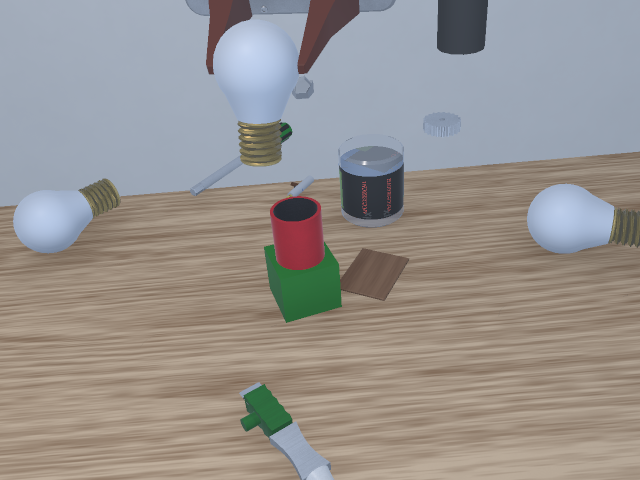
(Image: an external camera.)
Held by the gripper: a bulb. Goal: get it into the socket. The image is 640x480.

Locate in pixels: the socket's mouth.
(295, 209)
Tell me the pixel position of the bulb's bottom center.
(261, 160)
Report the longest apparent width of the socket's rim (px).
45
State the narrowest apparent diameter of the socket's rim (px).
23
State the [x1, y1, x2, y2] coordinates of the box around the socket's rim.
[273, 197, 317, 221]
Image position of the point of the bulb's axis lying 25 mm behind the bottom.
(259, 119)
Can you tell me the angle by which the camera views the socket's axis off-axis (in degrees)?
58
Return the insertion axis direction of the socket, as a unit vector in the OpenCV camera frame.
[0.07, 0.82, 0.57]
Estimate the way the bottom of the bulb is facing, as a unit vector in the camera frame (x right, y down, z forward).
[0.00, 0.90, 0.44]
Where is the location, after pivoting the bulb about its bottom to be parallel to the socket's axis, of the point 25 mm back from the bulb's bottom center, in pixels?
(255, 121)
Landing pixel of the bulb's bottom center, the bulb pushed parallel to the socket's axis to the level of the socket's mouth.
(266, 201)
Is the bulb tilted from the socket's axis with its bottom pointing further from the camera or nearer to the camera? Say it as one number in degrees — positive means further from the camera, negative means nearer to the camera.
-8
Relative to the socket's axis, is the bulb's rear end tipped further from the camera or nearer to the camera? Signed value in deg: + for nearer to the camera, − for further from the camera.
-8
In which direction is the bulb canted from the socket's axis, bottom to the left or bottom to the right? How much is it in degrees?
5° left
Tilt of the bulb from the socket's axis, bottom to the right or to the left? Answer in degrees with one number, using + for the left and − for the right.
5
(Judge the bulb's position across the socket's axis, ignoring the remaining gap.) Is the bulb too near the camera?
No
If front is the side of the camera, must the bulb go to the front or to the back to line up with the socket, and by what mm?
To the front, 13.3 mm.
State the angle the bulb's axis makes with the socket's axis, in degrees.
9
